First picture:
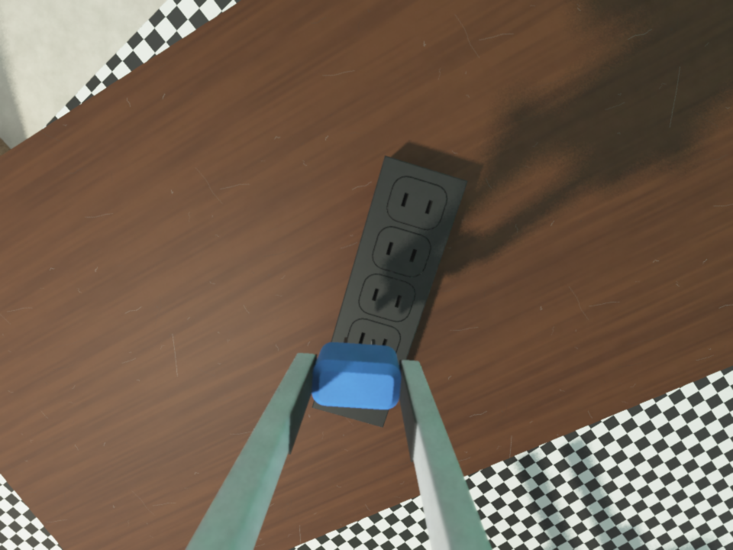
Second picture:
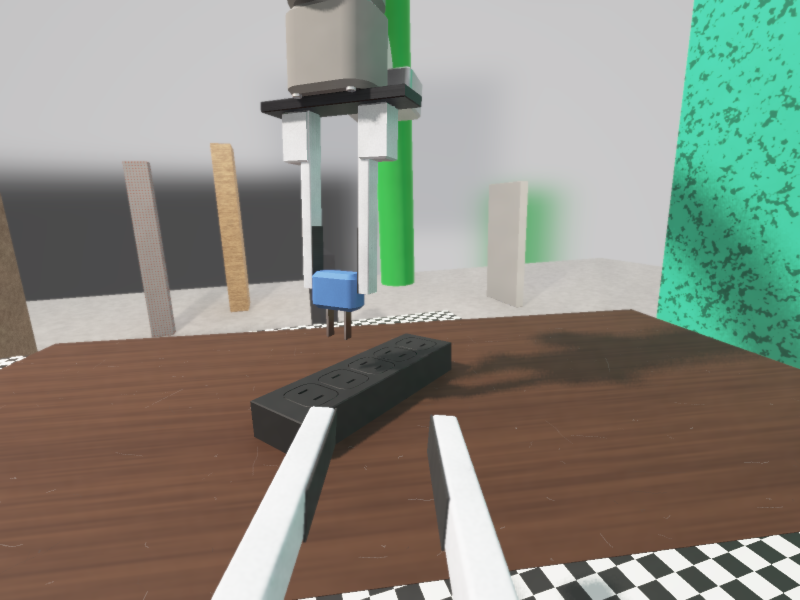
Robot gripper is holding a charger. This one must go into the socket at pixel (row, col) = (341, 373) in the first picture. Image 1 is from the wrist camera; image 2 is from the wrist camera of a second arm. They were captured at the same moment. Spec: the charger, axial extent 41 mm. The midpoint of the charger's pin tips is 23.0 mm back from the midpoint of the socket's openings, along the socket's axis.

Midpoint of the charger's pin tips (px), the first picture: x=359, y=344
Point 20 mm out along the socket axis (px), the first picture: x=372, y=358
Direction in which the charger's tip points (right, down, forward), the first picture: [-0.01, -0.14, 0.99]
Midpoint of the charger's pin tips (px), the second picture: x=339, y=337
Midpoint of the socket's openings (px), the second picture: x=343, y=378
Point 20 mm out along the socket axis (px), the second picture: x=341, y=347
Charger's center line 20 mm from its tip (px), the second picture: x=338, y=305
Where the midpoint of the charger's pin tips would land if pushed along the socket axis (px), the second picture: x=341, y=372
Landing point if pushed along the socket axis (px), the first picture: x=361, y=326
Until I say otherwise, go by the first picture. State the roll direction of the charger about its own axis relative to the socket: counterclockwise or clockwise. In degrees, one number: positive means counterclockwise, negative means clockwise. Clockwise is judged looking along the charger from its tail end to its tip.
12
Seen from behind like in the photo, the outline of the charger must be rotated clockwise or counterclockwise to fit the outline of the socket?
clockwise
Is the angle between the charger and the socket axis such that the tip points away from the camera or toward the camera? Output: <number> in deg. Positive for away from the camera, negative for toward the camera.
3
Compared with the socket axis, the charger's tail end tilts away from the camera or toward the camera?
Toward
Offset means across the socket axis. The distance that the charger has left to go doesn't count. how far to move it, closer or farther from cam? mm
farther, 8 mm
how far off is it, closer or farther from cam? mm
closer, 8 mm
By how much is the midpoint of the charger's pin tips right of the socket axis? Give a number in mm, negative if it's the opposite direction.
-7
